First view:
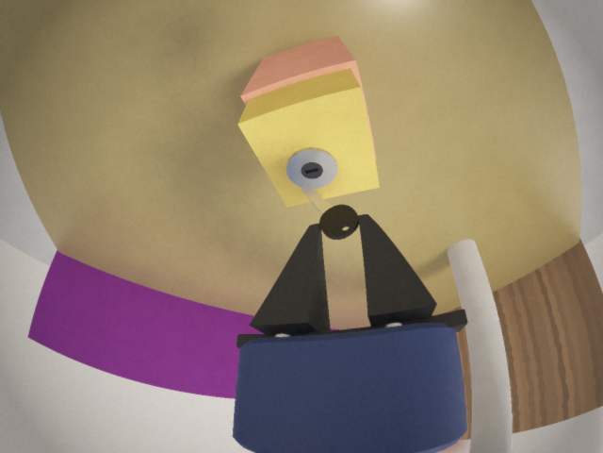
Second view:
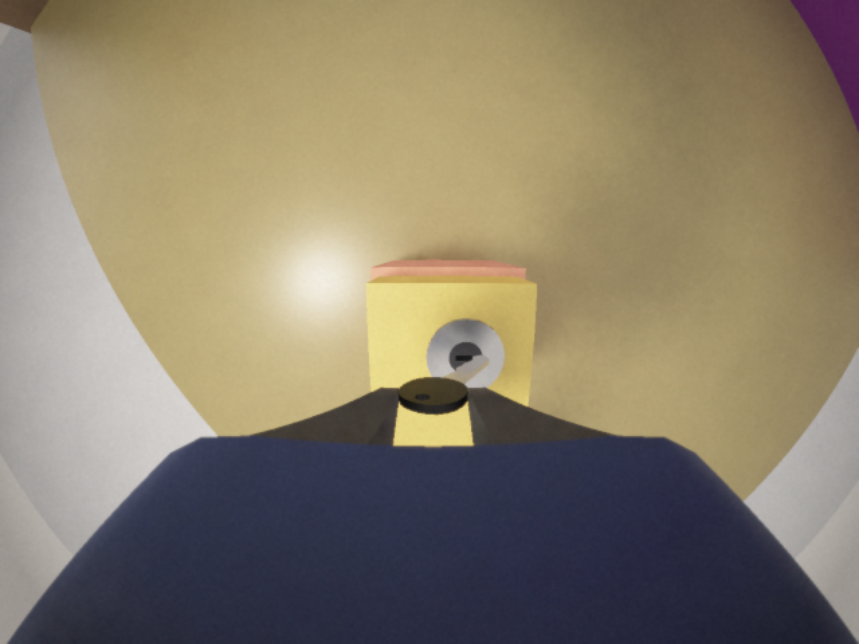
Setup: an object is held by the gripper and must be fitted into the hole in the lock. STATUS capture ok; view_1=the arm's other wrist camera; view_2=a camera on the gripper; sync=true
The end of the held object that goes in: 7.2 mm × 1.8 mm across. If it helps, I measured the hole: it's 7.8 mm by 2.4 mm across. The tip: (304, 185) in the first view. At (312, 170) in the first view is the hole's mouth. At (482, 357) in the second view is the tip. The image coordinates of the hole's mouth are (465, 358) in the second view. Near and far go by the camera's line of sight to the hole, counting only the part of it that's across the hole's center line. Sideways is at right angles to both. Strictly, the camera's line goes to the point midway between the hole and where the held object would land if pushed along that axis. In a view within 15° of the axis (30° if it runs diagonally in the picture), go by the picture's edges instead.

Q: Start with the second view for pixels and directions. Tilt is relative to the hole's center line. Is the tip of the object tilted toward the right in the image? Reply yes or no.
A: yes

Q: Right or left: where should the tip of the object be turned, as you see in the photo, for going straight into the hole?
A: left

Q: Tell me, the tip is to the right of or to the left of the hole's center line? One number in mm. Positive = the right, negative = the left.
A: +6.1

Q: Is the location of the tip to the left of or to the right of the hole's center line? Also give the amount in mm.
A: 6.1 mm right

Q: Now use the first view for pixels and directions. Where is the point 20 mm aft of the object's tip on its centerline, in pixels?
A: (322, 203)

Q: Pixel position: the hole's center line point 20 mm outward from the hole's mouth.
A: (312, 194)

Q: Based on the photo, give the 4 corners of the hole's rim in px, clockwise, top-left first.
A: (305, 170), (317, 167), (318, 170), (306, 173)

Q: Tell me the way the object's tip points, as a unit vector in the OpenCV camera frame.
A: [-0.46, -0.61, 0.64]

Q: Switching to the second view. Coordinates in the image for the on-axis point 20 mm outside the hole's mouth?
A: (471, 376)

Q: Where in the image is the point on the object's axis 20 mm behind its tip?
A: (458, 375)

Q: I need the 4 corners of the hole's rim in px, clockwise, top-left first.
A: (455, 355), (475, 355), (475, 360), (455, 361)

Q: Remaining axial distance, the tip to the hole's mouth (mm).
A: 8.2 mm

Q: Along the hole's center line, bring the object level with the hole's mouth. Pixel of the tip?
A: (479, 351)

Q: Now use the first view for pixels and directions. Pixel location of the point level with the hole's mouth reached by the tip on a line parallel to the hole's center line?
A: (304, 176)
